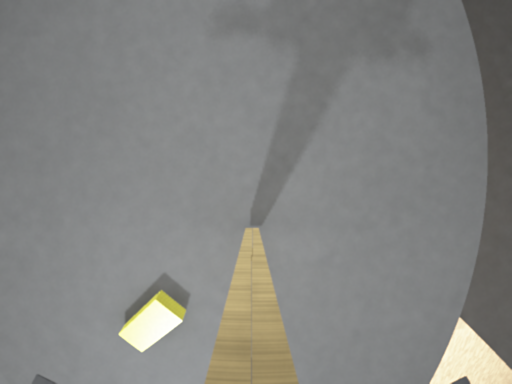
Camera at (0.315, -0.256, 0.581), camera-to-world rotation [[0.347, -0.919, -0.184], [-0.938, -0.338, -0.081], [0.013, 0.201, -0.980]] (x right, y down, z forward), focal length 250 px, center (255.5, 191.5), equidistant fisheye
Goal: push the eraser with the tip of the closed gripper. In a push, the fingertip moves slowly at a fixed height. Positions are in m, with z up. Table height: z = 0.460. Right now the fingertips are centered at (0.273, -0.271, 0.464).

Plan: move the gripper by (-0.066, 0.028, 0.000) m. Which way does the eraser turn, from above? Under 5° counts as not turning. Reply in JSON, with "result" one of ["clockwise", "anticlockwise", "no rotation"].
{"result": "no rotation"}

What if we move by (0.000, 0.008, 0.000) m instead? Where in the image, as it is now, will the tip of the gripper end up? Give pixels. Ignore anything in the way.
(237, 227)

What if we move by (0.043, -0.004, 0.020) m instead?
(300, 157)
